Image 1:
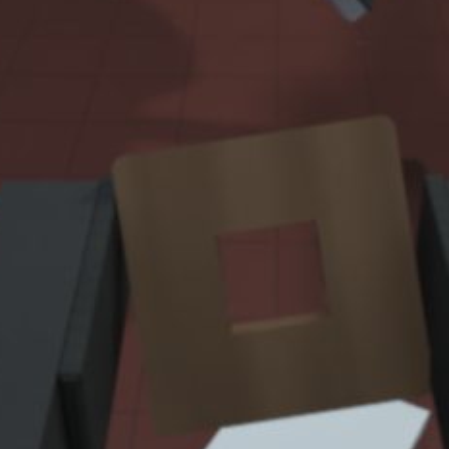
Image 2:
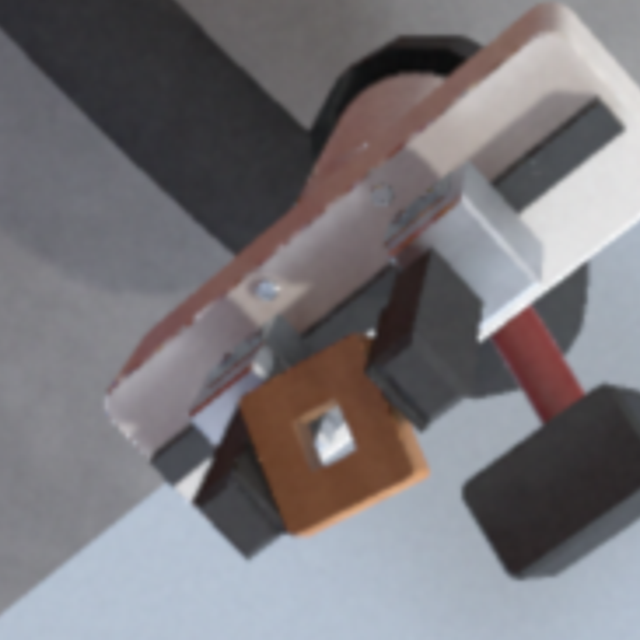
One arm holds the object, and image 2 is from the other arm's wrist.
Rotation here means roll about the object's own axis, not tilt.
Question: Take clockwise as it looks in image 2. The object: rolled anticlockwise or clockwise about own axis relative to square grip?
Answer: Clockwise
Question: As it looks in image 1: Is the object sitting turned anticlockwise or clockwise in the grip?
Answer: Anticlockwise
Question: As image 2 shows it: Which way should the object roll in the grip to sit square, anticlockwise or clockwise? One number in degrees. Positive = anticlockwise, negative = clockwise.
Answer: +8.9
